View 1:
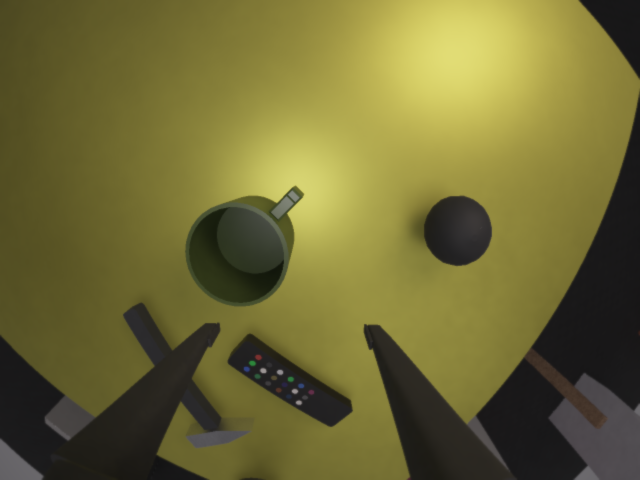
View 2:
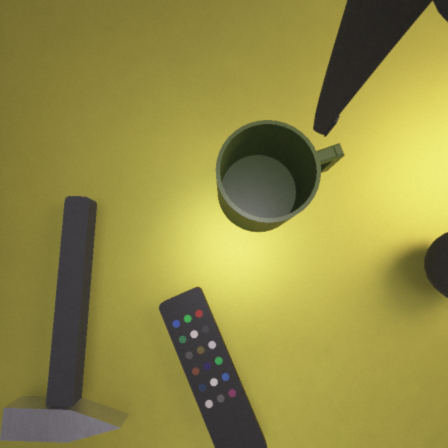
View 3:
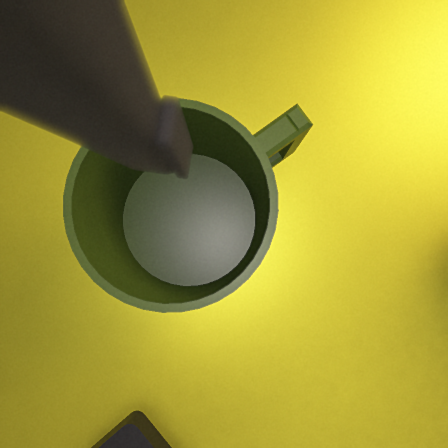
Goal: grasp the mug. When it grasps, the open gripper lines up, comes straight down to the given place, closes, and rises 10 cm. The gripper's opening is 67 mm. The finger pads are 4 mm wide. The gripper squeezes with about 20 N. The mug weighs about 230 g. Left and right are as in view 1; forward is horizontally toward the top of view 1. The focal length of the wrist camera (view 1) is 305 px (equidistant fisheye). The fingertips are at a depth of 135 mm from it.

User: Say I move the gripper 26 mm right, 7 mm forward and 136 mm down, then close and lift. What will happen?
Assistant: A finger hits the mug on the way in.

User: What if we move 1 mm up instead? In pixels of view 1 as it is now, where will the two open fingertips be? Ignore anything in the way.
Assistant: (219, 327) and (363, 328)

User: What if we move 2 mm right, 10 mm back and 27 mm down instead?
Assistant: (238, 320) and (358, 320)
